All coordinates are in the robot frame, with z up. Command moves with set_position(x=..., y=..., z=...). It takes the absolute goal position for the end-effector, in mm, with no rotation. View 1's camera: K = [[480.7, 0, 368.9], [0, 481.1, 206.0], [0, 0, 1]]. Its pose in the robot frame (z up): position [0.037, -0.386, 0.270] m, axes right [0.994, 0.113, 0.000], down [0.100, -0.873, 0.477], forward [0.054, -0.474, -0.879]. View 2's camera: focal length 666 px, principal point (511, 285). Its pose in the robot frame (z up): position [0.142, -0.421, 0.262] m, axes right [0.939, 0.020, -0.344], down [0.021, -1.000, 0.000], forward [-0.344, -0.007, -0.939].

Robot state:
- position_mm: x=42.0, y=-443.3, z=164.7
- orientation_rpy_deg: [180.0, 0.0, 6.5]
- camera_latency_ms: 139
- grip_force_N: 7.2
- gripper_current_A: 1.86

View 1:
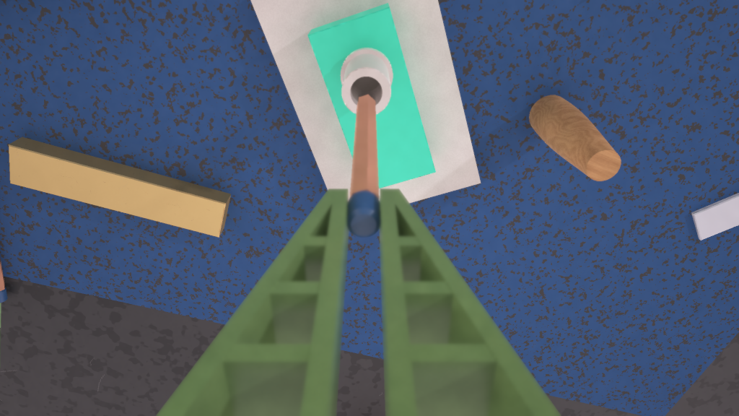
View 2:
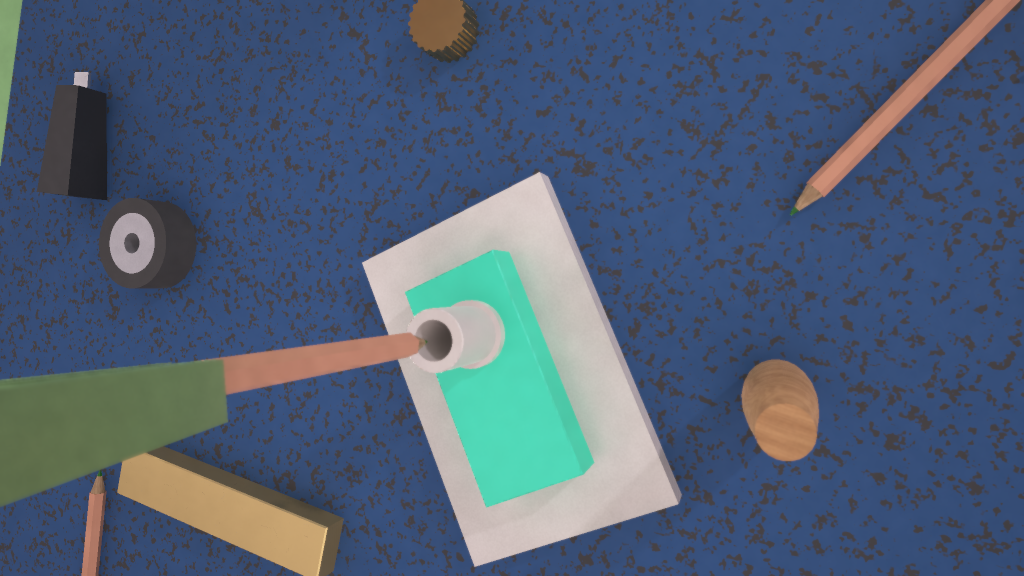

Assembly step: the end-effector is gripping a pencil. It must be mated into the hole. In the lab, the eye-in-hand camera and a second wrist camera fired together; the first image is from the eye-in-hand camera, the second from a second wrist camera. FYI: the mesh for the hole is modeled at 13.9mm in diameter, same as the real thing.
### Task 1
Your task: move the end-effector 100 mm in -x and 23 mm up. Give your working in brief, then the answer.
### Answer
Now at x=42.0, y=-443.3, z=164.7
Move by x=-100.0, y=0.0, z=23.0
x: 42.0 - 100.0 = -58.0
y: -443.3 + 0.0 = -443.3
z: 164.7 + 23.0 = 187.7
=> set_position(x=-58.0, y=-443.3, z=187.7)

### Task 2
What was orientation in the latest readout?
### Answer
[180.0, 0.0, 6.5]

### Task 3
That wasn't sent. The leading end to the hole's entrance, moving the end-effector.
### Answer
set_position(x=42.0, y=-443.3, z=159.8)
